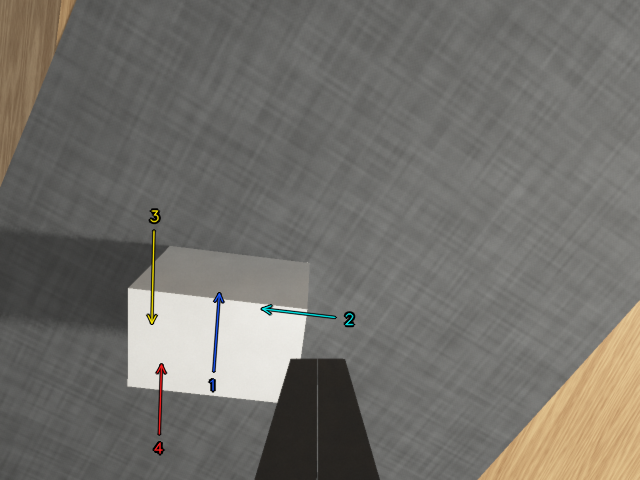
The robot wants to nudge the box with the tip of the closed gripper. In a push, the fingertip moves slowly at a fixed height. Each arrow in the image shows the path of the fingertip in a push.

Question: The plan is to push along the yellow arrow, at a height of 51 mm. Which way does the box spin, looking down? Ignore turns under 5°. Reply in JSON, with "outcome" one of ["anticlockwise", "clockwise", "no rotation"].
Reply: {"outcome": "anticlockwise"}

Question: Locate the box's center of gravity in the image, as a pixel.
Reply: (227, 318)
